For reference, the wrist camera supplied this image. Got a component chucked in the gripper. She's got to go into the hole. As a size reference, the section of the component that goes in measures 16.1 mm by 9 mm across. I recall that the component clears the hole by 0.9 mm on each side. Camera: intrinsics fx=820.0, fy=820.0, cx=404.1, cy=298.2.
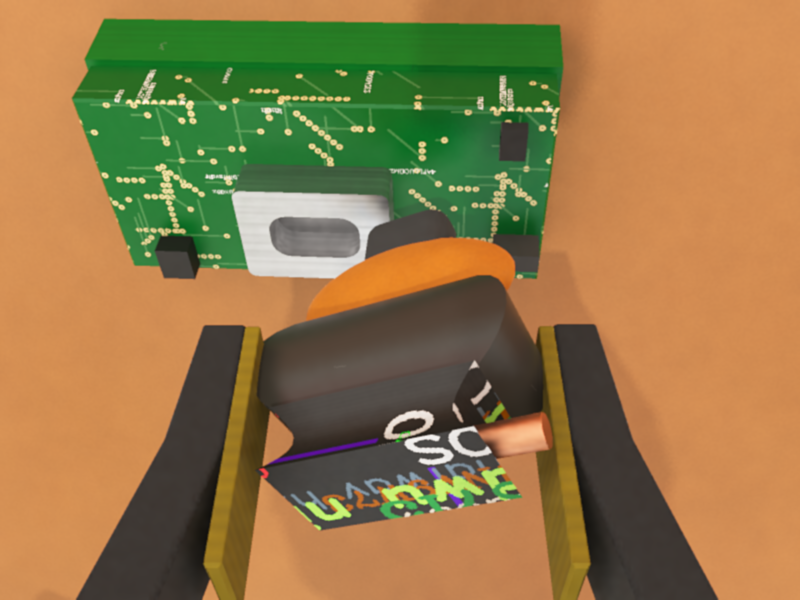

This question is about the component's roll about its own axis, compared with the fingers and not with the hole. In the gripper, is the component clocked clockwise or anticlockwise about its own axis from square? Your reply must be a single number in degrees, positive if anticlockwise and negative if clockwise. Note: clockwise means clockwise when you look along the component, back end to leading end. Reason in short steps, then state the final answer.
Across its leading end, its midline runs from (375, 244) to (450, 222)
Square in the fingers, that would run from (370, 231) to (453, 235)
So it's rolled about 25° anticlockwise
Answer: 25
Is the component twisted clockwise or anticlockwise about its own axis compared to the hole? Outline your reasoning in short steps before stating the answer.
Across its leading end, its midline runs from (375, 244) to (450, 222)
Matched to the hole, that would run from (370, 232) to (453, 234)
So it's rolled about 24° anticlockwise
Answer: Anticlockwise
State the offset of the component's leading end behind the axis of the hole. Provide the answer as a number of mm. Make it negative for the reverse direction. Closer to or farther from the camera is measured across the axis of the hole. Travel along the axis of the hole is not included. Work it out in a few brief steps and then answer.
Leading end at (412, 233), hole at (315, 237)
Gap along the axis ≈ 4.6 mm
Pushed straight in, it lands at (413, 216)
Its miss has a component of 36.0 px toward the viewer
Scale that way ≈ 3.81 px/mm
Offset = 36.0 / 3.81 = 9.4 mm
Answer: -9.4
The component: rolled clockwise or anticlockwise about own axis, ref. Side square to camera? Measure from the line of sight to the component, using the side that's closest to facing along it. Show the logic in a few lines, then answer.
Across its leading end, its midline runs from (375, 244) to (450, 222)
Square to the camera, that would run from (370, 229) to (453, 237)
So it's rolled about 29° anticlockwise
Answer: Anticlockwise
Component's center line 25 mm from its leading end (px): (402, 336)
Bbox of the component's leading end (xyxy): [370, 209, 453, 255]
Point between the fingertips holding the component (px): (399, 357)
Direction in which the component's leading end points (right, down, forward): [0.07, -0.73, 0.68]
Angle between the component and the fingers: 4°
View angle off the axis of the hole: 44°
